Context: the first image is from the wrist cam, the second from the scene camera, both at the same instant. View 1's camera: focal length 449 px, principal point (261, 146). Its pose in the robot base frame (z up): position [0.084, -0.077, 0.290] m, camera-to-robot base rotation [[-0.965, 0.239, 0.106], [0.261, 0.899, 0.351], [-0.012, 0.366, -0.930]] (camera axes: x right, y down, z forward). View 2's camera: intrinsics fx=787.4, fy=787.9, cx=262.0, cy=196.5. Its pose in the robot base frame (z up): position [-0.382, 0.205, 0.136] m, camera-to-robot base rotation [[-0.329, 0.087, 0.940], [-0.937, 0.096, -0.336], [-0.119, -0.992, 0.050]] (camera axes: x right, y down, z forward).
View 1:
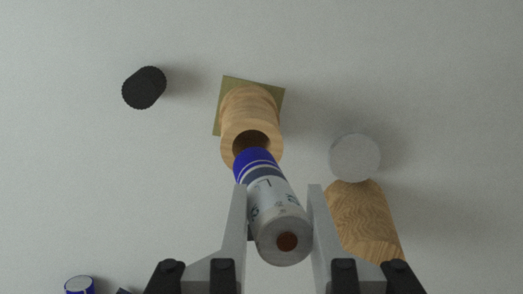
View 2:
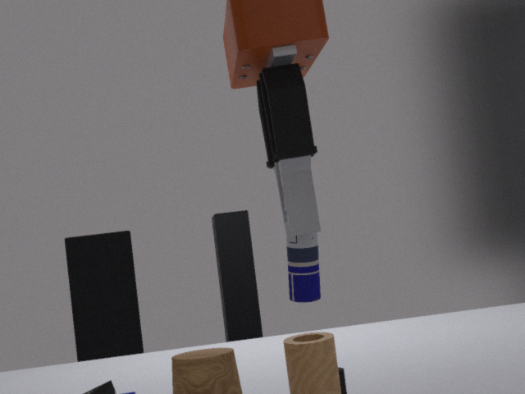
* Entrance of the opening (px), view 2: (308, 337)
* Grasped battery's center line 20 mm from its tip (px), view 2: (303, 269)
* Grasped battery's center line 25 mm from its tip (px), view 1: (263, 187)
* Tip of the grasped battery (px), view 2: (305, 298)

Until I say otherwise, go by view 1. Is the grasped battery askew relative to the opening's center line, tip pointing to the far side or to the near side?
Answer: Far side

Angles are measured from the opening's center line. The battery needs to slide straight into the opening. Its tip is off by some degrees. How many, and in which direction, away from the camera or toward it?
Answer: 3 degrees, away from the camera.
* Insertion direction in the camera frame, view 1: [-0.06, -0.38, 0.92]
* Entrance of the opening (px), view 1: (251, 148)
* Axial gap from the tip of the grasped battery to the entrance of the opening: 26.6 mm
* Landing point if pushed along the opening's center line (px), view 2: (310, 337)
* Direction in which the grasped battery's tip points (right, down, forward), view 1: [-0.17, -0.32, 0.93]
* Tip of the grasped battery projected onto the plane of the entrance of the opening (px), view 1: (252, 146)

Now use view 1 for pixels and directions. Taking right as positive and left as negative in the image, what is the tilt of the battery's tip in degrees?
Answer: -7°

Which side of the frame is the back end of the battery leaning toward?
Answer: Right
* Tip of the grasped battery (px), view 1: (254, 166)

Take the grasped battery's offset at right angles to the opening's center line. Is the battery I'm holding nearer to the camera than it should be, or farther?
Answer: It's nearer than it should be.

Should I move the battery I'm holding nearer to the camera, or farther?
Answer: I should move it farther.
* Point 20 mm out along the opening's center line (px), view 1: (253, 163)
